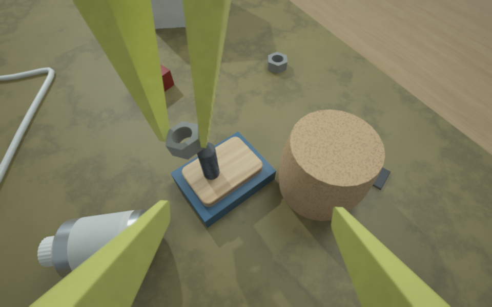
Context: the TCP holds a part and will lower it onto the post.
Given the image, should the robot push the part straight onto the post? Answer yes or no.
No. Tilt the part's tail end 8 degrees to the right and 5 degrees toward the viewer, pivoting on its bottom. Move the part 9.5 mm to the right and 4.5 mm toward the viewer. Then push it straight on.
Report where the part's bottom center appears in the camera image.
(188, 145)
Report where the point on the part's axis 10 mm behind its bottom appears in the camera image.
(182, 135)
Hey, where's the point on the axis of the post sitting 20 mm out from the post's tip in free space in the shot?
(200, 129)
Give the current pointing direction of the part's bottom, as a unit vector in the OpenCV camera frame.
[0.17, 0.57, 0.80]
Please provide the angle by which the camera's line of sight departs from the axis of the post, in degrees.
35 degrees
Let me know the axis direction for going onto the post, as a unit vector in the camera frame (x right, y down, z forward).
[0.01, 0.54, 0.84]
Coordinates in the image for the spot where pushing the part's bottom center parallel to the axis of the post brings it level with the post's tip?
(188, 147)
